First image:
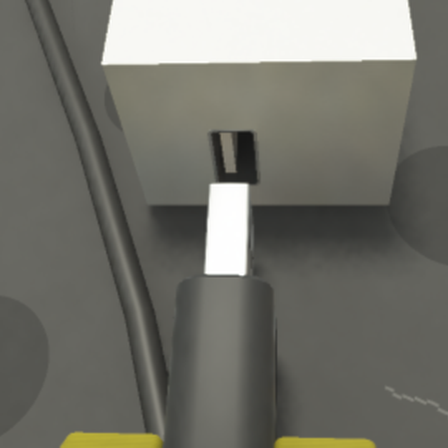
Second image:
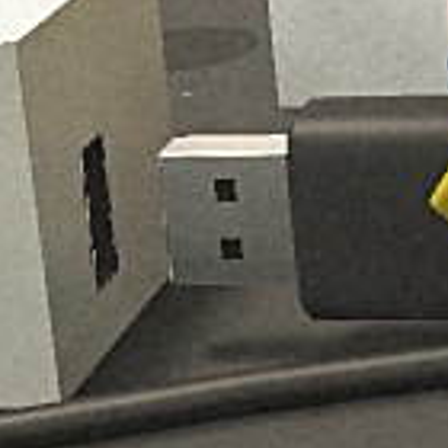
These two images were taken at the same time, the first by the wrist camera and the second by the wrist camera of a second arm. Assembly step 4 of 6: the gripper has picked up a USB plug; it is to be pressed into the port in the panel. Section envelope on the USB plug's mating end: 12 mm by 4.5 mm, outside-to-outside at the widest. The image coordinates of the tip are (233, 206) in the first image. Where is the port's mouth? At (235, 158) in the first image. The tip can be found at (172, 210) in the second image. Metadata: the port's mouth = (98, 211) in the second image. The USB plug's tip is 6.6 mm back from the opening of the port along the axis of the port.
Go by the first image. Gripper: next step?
It's lined up and straight, so push it straight in.
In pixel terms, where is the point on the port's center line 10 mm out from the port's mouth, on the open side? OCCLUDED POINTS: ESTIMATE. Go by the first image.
(232, 232)
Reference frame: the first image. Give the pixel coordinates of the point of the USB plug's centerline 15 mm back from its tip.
(228, 333)
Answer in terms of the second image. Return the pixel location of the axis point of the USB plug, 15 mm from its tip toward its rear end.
(341, 208)
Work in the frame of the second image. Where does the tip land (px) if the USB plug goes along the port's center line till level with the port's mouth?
(98, 212)
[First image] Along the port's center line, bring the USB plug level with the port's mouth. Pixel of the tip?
(234, 159)
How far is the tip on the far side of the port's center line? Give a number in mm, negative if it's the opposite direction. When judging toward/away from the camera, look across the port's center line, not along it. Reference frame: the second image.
0
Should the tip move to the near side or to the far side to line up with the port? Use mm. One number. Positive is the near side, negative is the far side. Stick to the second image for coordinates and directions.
0
